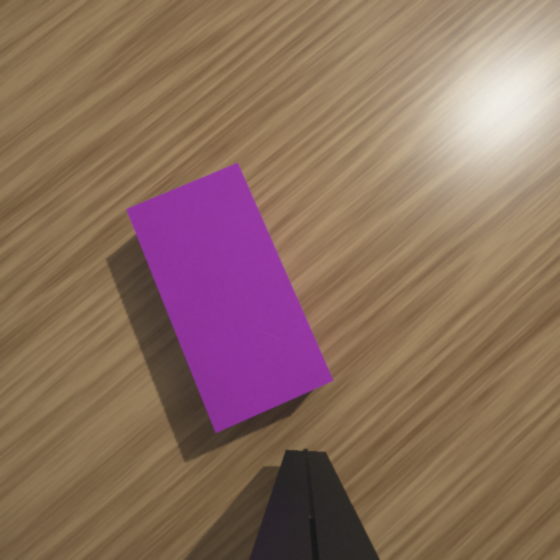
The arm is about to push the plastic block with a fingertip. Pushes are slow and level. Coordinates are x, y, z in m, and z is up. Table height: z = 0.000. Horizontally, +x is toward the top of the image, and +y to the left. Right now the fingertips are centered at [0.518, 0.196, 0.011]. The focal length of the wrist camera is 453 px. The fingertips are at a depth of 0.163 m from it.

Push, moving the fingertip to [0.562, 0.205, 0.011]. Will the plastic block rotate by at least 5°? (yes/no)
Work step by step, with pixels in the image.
The push goes from [304, 469] to [280, 346].
In the image, it goes mostly up.
The center of mass is at [231, 295].
The push's line passes right of the center of mass.
Pushing up, right of the center of mass, turns it counterclockwise.
Answer: yes

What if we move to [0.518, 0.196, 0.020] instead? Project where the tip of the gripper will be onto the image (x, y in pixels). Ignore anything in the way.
[305, 477]
